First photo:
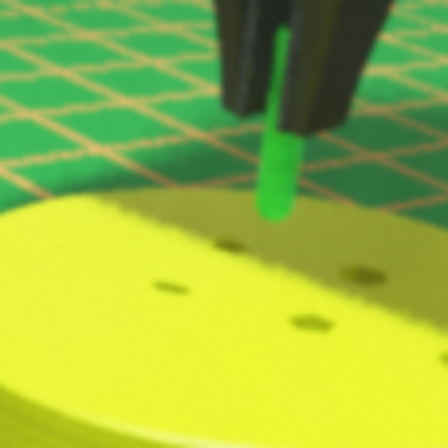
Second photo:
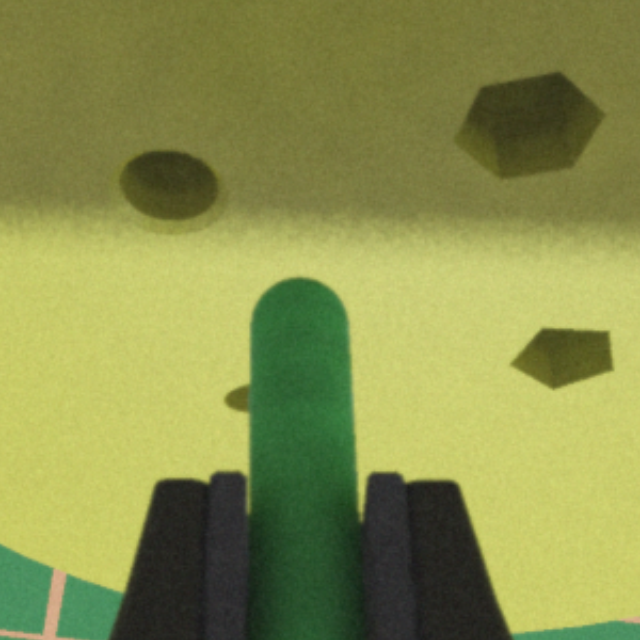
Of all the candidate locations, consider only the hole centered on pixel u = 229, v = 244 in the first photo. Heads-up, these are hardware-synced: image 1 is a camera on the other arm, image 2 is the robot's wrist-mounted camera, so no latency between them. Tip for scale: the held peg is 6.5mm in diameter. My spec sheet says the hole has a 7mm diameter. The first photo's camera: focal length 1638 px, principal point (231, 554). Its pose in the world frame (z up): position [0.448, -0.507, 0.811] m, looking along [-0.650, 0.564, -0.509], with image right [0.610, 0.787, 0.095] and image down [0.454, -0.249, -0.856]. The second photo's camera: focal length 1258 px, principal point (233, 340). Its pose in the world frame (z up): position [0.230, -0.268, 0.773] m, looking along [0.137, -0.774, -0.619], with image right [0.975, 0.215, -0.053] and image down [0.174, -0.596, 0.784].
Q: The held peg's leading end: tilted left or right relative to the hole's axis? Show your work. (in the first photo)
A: Leading end at (271, 220)
10 mm back along its center line: (280, 163)
If it were straight, that would be at (278, 162)
The difference has a component of 1.8 px right
At about 5.99 px/mm, that's 1.8 / 5.99 = 0.3 mm
Its tail end leans asin(0.3 / 10) = 2° that way, so its leading end points left
=> Left
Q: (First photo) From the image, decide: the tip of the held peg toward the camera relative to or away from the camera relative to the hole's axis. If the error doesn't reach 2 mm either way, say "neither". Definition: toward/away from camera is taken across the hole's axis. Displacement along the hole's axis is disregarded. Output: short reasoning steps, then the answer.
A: The first photo: leading end at (271, 220), hole at (229, 244)
The second photo: leading end at (298, 289), hole at (168, 193)
Let g be the gap along the axis, d the offset away from the first photo's camera, and s the offset to the right in the first photo
s ≈ 6.8 mm
In the first photo it looks 4.7 mm out along the axis: 0.94 g + 0.34 d = 4.7
In the second photo it looks 5.2 mm out along the axis: 0.71 g - 0.5 d - 0.49 s = 5.2
Solving: g = 7.4 mm, d = -6.6 mm
=> Toward
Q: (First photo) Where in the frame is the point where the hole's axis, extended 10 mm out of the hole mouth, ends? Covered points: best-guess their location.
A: (235, 189)
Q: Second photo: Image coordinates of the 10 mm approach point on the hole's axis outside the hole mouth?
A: (155, 303)
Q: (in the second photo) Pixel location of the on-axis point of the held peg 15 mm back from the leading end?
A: (303, 481)
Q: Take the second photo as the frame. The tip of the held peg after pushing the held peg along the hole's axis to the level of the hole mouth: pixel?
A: (300, 209)
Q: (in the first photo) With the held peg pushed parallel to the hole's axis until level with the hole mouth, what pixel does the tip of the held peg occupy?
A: (267, 261)
